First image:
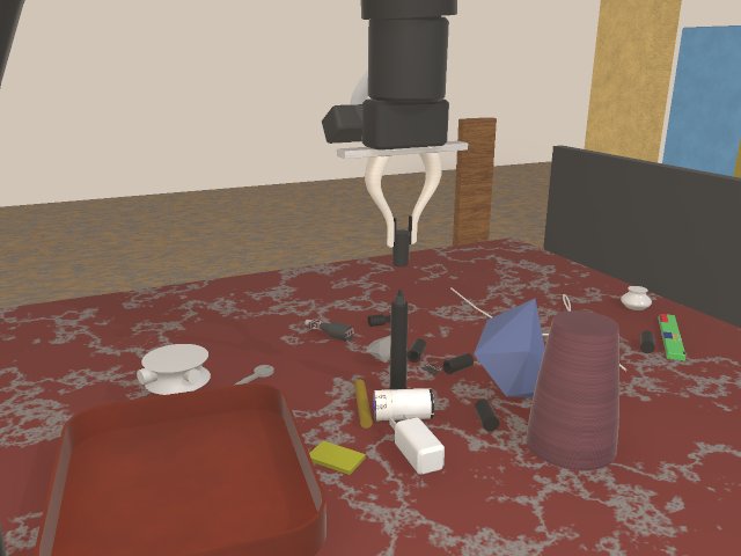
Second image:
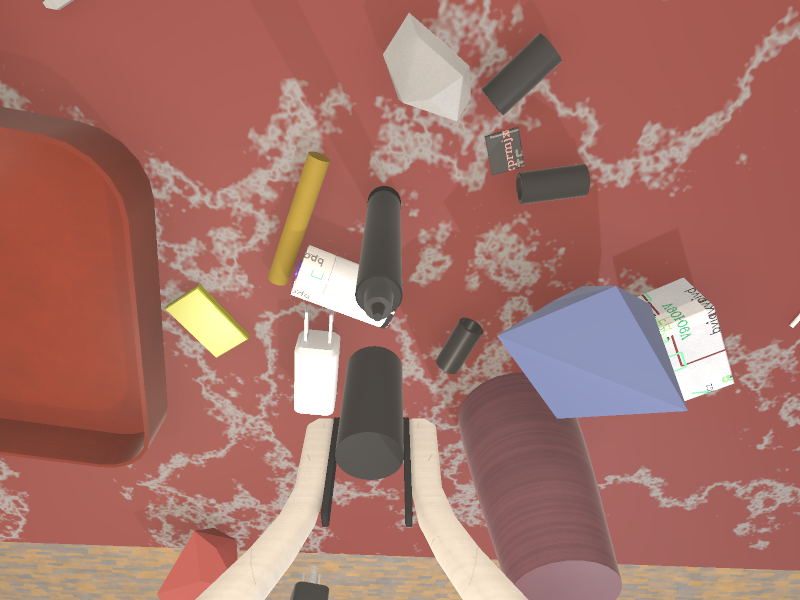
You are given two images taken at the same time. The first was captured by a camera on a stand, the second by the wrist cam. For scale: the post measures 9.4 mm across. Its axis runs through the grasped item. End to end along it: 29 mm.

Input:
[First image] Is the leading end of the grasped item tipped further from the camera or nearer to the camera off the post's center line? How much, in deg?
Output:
0.0°
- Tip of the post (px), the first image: (400,290)
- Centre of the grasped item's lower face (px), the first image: (400,264)
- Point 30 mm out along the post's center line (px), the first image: (400,257)
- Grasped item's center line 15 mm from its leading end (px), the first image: (400,248)
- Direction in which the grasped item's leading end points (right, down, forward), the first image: [0.00, 0.94, 0.33]
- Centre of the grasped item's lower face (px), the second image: (374,367)
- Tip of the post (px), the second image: (377,317)
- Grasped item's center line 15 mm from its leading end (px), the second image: (372,408)
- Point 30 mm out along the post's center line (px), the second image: (373,383)
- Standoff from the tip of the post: 2.4 cm
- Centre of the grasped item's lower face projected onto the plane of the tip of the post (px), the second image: (377,317)
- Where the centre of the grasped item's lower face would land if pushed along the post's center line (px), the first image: (400,290)
